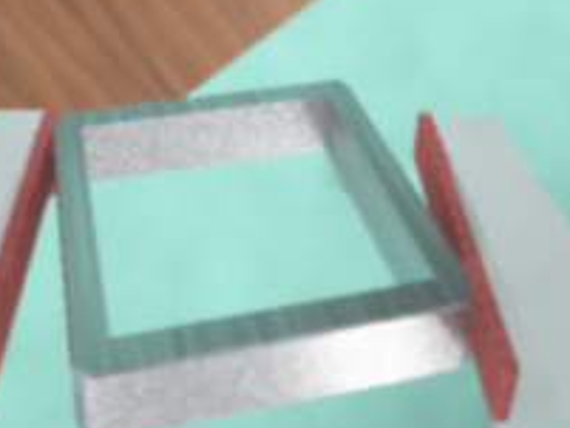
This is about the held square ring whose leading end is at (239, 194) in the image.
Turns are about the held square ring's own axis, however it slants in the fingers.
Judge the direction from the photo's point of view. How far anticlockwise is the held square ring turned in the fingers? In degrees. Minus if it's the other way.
13.4
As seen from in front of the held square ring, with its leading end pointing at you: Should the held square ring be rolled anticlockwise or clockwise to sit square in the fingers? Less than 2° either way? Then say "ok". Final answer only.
Clockwise
